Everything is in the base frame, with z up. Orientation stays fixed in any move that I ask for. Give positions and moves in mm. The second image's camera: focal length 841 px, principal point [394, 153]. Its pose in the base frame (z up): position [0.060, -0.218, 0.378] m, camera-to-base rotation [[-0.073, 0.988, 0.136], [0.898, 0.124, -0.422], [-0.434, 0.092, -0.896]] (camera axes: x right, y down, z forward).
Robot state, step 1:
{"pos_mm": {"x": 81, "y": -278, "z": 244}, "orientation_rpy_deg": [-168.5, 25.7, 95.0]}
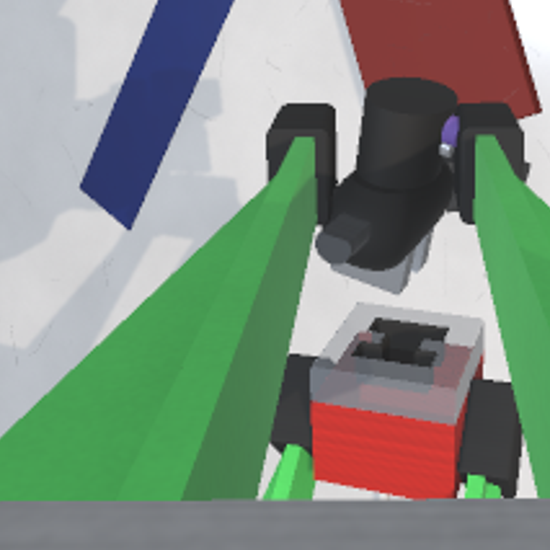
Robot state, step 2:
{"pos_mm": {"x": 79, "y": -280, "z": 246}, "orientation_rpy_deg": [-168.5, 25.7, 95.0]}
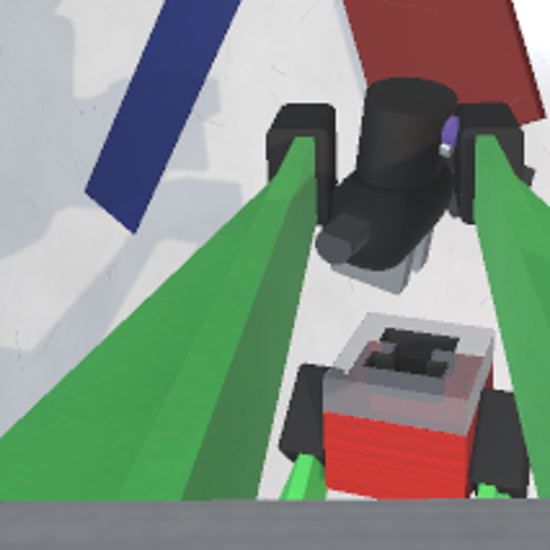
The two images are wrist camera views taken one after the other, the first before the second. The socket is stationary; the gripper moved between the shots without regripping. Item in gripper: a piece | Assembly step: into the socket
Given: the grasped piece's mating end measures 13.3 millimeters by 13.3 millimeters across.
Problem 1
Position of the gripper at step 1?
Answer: {"x": 81, "y": -278, "z": 244}
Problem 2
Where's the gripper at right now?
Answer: {"x": 79, "y": -280, "z": 246}
